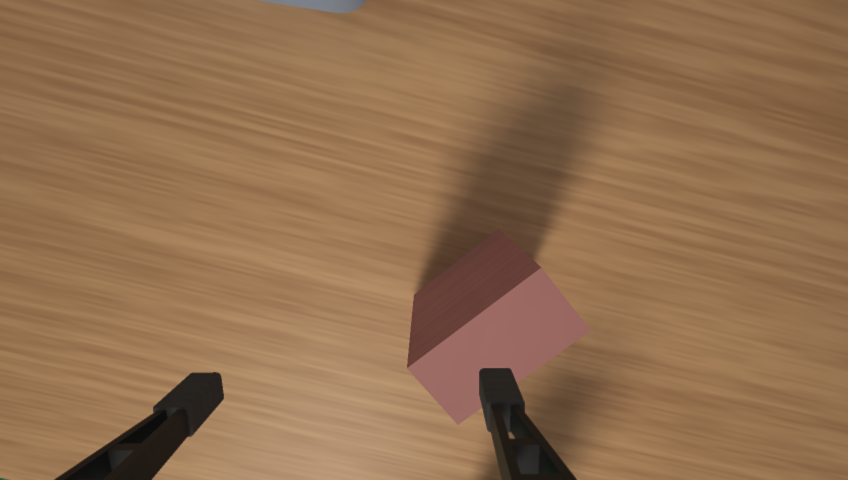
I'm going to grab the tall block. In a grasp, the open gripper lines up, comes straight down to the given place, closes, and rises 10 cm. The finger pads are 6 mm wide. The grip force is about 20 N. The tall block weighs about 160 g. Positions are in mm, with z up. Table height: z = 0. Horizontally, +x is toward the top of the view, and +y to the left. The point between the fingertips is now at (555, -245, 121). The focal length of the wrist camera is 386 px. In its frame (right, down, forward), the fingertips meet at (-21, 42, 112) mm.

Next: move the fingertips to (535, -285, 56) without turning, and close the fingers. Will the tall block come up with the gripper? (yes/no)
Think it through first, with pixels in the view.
Open fingertips: (385, 344) and (544, 342)
Their height above the table: 56 mm
Way in: clear.
The fingers overlap it by 30 mm from their tips.
They meet a corner or a slope.
That's too steep for friction to hold.
Answer: no
